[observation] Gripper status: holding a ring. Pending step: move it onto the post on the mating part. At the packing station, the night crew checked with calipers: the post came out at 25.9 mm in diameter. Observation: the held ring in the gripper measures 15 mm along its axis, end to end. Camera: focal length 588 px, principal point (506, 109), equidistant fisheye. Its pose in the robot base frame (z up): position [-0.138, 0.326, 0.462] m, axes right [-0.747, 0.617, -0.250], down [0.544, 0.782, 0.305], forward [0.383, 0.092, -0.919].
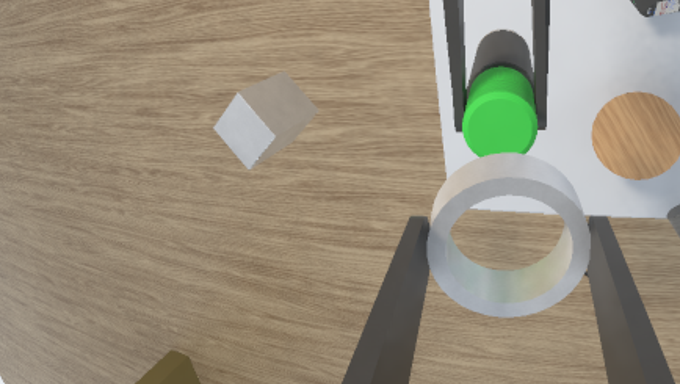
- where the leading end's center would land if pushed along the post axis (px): (507, 150)
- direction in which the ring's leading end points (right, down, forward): [-0.04, -0.30, 0.95]
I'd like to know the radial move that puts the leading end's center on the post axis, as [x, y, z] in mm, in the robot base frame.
[-2.8, -7.3, 0.4]
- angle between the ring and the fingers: 3°
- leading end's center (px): (506, 222)
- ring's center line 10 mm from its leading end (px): (508, 241)
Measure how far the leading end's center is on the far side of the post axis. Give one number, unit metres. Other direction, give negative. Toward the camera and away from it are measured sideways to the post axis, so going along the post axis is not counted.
0.0074
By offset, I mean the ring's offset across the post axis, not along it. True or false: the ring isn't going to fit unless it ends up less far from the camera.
True
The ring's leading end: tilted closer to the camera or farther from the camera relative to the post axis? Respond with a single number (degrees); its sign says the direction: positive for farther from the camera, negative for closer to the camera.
0
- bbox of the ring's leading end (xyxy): [431, 152, 581, 283]
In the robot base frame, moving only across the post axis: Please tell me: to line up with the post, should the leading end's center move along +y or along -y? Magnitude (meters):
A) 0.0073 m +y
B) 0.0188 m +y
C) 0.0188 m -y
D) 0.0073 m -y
D
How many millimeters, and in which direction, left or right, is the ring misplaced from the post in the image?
2.6 mm, right
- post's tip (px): (499, 129)
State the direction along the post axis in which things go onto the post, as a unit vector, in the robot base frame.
[0.20, -0.14, -0.97]
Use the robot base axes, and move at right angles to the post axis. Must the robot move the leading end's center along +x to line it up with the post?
no
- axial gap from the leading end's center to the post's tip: 0.0522 m
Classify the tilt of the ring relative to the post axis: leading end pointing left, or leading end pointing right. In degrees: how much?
3° left
